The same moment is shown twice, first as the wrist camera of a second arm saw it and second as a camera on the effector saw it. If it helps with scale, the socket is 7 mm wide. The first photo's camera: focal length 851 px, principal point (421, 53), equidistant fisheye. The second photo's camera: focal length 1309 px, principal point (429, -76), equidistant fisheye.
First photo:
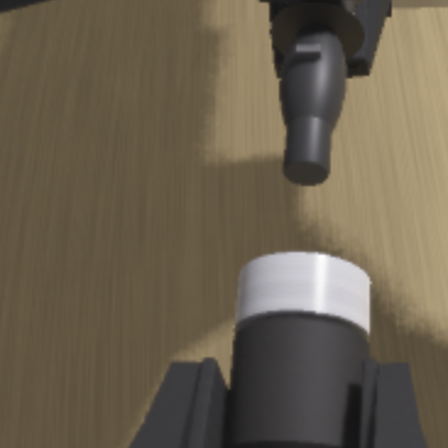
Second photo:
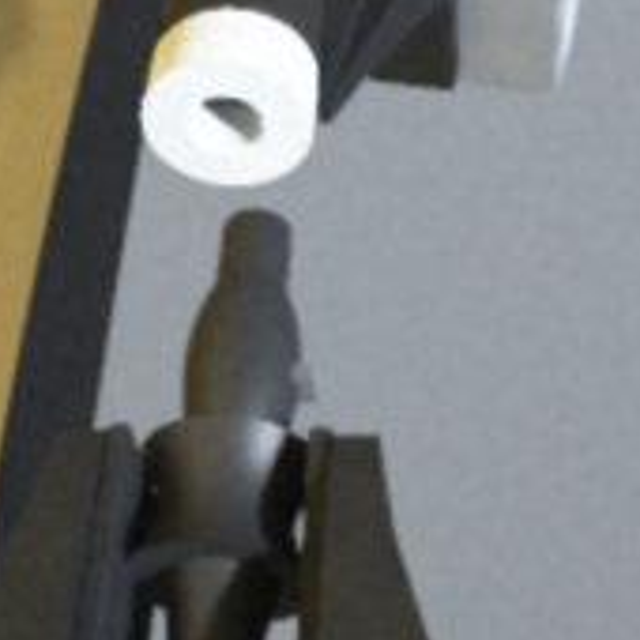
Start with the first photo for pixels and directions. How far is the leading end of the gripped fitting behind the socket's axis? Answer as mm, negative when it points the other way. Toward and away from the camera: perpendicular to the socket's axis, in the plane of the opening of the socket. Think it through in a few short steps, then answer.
The first photo: tip at (306, 174), socket at (304, 282)
The second photo: tip at (257, 230), socket at (226, 125)
Let g be the gap along the axis, d the offset away from the first photo's camera, and s the offset to the right in the first photo
s ≈ -0.7 mm
In the first photo it looks 14.0 mm out along the axis: 0.91 g - 0.43 d = 14.0
In the second photo it looks 4.1 mm across the axis (right is positive): -0.92 d - 0.4 s = 4.1
Solving: g = 13.4 mm, d = -4.2 mm
=> -4.2
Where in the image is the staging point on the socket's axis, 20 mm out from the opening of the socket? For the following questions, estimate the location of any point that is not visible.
(312, 151)
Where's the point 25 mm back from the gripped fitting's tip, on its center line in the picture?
(317, 31)
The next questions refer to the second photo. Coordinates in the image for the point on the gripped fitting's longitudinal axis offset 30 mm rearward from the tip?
(225, 530)
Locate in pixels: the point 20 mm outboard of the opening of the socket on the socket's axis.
(202, 287)
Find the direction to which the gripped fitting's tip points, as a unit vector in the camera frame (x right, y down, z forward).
[-0.01, -0.57, 0.82]
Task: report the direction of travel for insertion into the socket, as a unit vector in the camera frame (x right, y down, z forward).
[-0.01, -0.57, 0.82]
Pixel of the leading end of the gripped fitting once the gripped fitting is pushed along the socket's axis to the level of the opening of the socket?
(270, 124)
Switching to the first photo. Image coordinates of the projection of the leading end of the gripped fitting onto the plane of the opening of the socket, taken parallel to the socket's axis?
(300, 267)
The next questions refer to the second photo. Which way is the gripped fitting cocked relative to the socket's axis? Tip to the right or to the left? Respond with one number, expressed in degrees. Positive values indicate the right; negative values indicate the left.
0
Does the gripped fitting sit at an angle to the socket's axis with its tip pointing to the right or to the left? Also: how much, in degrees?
0°
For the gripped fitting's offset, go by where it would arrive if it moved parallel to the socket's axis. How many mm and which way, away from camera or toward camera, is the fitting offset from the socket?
1.0 mm toward the camera.
